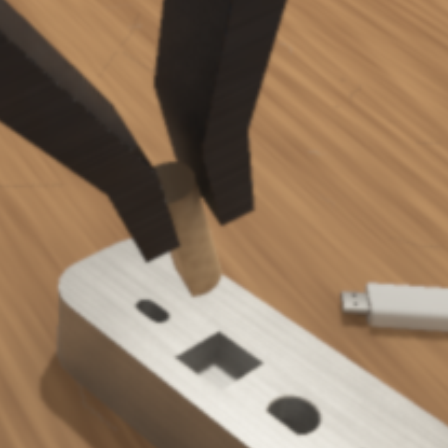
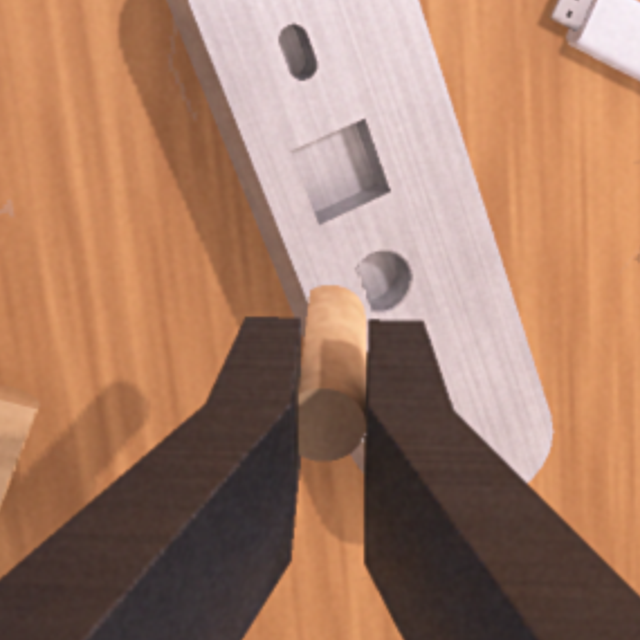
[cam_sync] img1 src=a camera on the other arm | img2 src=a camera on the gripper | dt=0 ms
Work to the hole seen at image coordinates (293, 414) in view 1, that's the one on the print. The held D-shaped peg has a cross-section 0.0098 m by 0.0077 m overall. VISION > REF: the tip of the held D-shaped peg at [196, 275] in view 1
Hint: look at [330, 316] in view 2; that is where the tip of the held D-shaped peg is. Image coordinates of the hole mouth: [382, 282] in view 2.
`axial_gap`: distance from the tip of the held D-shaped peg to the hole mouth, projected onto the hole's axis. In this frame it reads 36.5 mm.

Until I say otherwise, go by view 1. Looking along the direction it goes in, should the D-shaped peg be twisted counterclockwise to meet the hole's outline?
Yes.

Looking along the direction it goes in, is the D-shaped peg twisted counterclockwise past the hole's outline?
No.

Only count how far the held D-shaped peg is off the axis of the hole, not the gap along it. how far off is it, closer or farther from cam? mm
closer, 5 mm

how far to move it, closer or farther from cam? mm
farther, 5 mm

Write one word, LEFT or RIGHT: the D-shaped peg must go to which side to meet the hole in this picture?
RIGHT

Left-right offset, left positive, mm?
23 mm

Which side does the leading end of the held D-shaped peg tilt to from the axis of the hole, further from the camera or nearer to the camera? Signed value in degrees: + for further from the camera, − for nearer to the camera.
18

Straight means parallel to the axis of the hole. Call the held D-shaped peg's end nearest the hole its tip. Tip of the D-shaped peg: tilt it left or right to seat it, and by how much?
Left by 13°

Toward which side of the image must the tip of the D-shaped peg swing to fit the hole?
Left

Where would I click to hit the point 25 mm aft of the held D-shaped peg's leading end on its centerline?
[169, 190]

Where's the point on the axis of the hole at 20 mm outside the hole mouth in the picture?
[306, 343]

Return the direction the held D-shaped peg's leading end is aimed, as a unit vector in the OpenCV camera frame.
[0.19, 0.64, 0.74]

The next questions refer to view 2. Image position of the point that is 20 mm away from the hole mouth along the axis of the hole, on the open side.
[427, 317]

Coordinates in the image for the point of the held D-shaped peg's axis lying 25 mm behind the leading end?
[323, 415]

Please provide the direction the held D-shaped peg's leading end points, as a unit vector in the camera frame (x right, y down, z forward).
[0.01, -0.37, 0.93]

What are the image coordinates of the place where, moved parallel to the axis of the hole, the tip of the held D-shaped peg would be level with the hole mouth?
[262, 248]

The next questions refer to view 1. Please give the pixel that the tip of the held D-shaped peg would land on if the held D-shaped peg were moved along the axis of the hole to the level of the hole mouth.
[182, 413]

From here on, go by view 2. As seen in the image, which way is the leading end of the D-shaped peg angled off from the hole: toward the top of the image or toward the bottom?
top

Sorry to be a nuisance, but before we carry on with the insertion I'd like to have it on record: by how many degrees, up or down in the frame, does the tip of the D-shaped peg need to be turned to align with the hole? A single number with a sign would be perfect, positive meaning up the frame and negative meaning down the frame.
-8°
